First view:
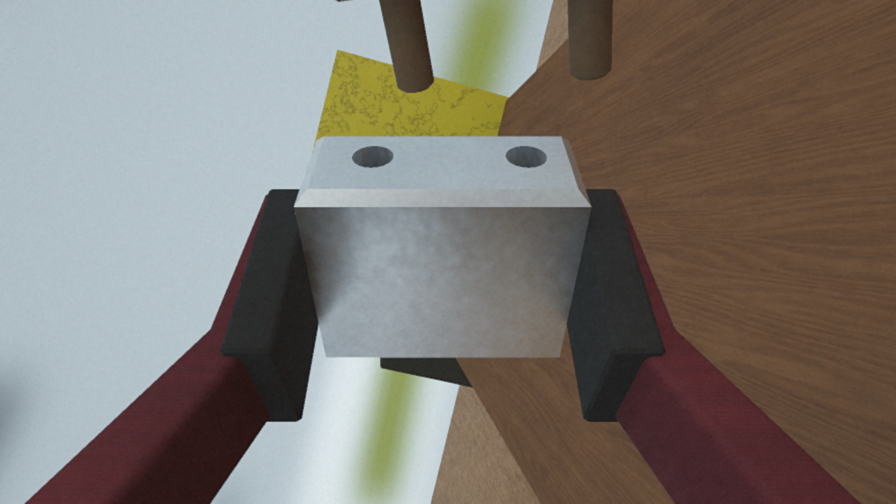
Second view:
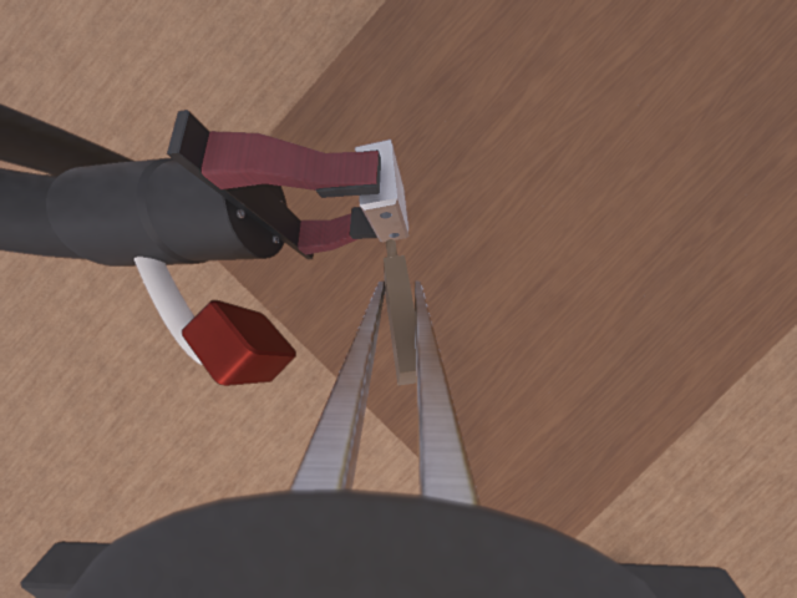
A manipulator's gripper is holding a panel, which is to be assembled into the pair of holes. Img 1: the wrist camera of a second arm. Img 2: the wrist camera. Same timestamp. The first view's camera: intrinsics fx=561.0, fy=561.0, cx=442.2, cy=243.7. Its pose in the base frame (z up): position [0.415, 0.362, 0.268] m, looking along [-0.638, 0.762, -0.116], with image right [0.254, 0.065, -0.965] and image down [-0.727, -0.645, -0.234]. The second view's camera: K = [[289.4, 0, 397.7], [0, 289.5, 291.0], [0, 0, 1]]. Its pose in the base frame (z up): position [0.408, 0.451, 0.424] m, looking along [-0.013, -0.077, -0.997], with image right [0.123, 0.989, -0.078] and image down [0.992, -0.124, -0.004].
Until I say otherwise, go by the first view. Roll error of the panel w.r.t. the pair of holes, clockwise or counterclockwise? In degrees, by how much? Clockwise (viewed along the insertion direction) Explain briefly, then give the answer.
Across its tip, its midline runs from [399, 88] to [610, 73]
Matched to the pair of holes, that would run from [395, 97] to [607, 64]
So it's rolled about 12° clockwise
Answer: Clockwise, 12°
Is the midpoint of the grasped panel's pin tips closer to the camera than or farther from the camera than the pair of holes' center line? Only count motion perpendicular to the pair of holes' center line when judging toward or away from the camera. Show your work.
The first view: tip at [499, 81], pair of holes at [449, 156]
The second view: tip at [390, 253], pair of holes at [390, 226]
Let g be the gap along the axis, d the offset away from the first view's camera, and s the offset to the right in the first view
s ≈ 7.0 mm
In the first view it looks 10.4 mm out along the axis: 0.85 g + 0.52 d - 0.02 s = 10.4
In the second view it looks -1.7 mm across the axis (right is positive): 1.0 d + 0.09 s = -1.7
Solving: g = 13.8 mm, d = -2.3 mm
Answer: Closer
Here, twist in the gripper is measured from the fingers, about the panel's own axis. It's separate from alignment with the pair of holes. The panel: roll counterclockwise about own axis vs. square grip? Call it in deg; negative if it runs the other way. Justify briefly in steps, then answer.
Across its tip, its midline runs from [399, 88] to [610, 73]
Square in the fingers, that would run from [398, 91] to [610, 70]
So it's rolled about 4° clockwise
Answer: -4
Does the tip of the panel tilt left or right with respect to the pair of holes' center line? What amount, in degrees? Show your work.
Tip at [499, 81]
10 mm back along its center line: [492, 6]
If it were straight, that would be at [504, 6]
The difference has a component of 12.7 px left
At about 7.83 px/mm, that's 12.7 / 7.83 = 1.6 mm
Its rear end leans asin(1.6 / 10) = 9° that way, so its tip points right
Answer: Right, 9°
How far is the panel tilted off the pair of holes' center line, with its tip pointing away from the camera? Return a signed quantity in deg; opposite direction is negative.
-4
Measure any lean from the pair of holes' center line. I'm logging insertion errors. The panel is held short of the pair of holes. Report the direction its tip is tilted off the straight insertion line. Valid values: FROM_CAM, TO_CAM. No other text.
TO_CAM
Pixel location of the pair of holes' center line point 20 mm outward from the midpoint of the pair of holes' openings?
[450, 29]
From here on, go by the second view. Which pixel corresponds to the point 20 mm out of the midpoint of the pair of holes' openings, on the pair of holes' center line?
[393, 258]
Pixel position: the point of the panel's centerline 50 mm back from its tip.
[403, 336]
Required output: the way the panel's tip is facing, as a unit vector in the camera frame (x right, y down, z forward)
[-0.14, -0.89, 0.42]
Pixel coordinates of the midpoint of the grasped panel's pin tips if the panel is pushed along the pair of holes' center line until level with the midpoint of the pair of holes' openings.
[388, 232]
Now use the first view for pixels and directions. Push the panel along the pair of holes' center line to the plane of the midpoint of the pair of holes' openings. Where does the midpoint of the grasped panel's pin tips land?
[493, 165]
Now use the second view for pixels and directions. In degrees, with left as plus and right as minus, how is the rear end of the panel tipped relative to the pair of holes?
-3°
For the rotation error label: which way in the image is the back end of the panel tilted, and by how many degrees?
Right, 3°
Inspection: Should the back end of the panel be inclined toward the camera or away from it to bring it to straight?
The back end should be inclined 10° away from the camera.
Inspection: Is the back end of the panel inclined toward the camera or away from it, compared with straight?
The back end is inclined 10° toward the camera.
